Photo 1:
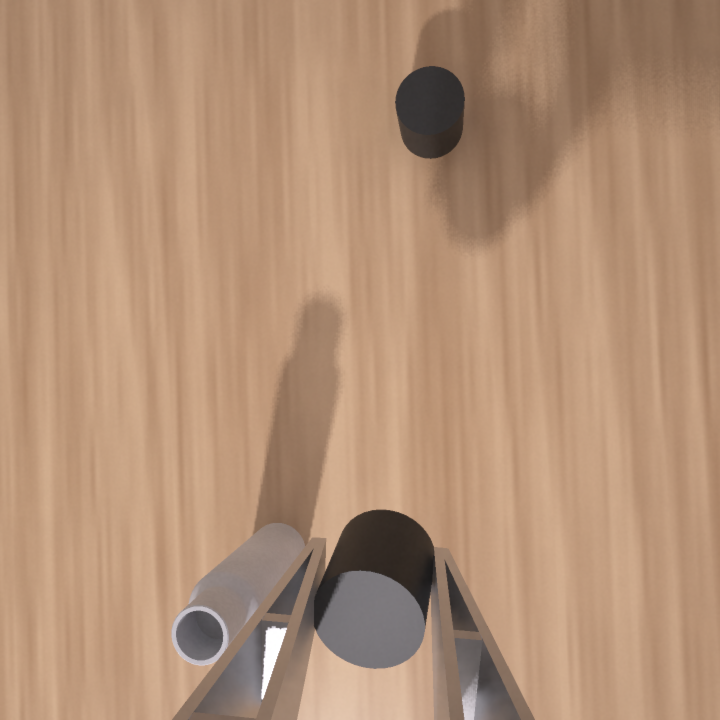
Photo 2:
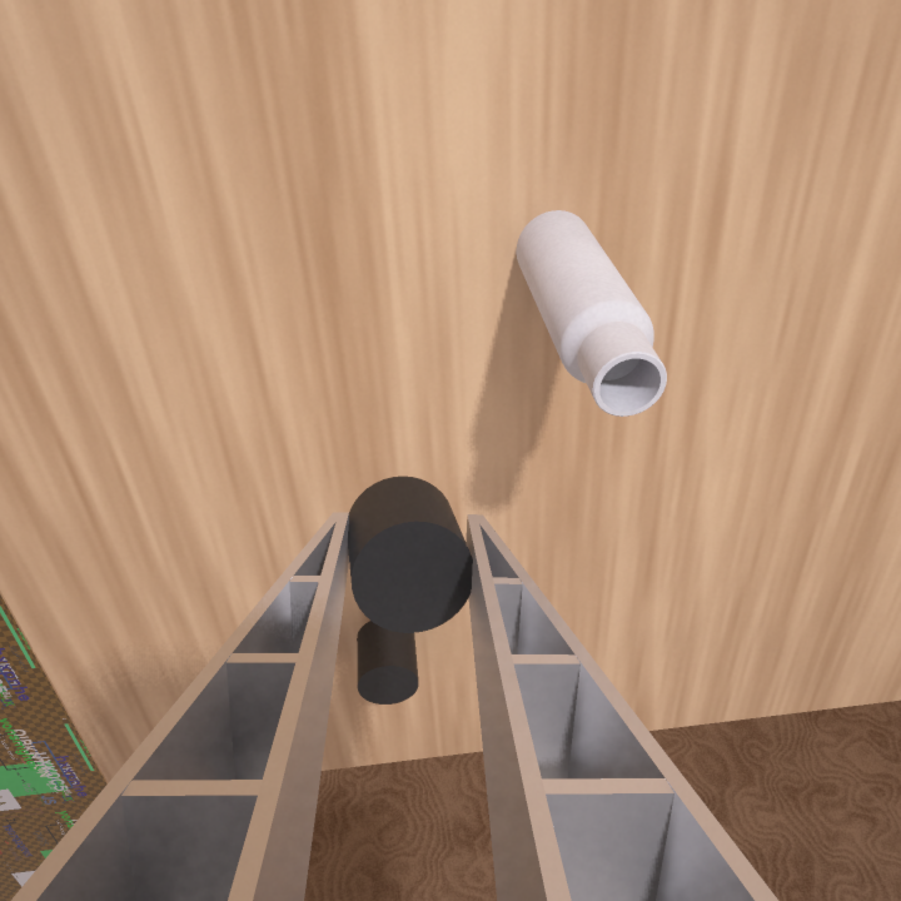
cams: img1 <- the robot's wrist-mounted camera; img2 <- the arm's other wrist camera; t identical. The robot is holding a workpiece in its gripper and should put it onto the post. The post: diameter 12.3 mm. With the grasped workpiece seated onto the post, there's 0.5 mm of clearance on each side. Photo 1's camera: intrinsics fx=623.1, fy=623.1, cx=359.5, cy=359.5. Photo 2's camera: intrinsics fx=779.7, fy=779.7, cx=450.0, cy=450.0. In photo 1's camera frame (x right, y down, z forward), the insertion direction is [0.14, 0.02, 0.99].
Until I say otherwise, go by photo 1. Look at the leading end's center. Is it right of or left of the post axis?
right
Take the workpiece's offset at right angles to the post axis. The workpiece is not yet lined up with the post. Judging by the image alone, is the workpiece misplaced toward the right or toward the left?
Toward the right
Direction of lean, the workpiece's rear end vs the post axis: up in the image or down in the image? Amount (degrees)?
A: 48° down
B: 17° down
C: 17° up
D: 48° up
B
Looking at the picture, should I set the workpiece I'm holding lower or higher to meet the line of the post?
lower
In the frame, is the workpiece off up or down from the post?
up
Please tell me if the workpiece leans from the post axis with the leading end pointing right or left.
right
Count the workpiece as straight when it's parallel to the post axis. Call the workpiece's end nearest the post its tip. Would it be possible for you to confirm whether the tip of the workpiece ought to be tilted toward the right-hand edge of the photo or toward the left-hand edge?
It ought to be tilted toward the left-hand edge.
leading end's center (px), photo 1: [386, 552]
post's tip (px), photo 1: [199, 635]
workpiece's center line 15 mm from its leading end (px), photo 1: [371, 605]
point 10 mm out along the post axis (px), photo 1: [178, 658]
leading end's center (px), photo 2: [400, 526]
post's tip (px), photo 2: [630, 385]
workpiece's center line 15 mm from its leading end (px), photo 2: [410, 566]
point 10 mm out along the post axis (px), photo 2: [649, 419]
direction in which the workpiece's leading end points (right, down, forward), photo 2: [-0.16, -0.32, 0.93]
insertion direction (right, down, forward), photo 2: [-0.10, -0.59, 0.80]
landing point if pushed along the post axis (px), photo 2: [398, 500]
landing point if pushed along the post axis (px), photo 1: [389, 542]
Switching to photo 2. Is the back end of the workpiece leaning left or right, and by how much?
Right, 8°
